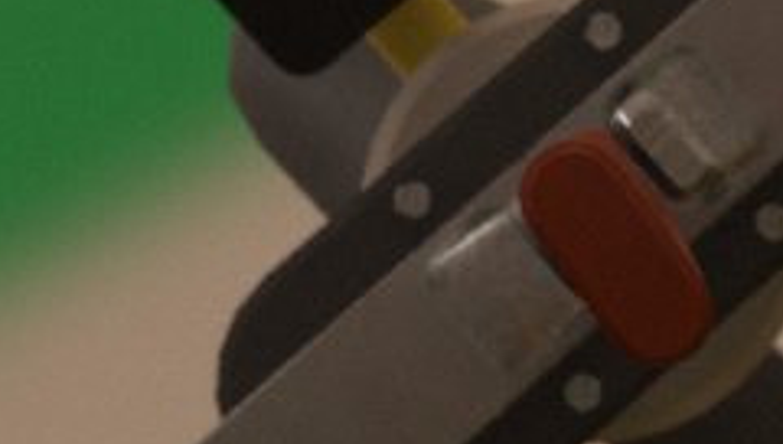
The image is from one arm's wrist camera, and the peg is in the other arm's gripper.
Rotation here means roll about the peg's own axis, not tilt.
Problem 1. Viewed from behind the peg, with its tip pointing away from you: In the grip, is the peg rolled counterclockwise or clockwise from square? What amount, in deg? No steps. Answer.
Counterclockwise, 5°
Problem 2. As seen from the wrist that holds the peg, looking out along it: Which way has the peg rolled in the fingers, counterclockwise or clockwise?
Counterclockwise
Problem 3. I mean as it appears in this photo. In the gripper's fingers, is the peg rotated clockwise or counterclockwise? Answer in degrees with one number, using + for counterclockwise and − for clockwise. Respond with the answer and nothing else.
-5
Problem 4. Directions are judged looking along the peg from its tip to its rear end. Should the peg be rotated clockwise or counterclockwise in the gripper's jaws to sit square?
Counterclockwise
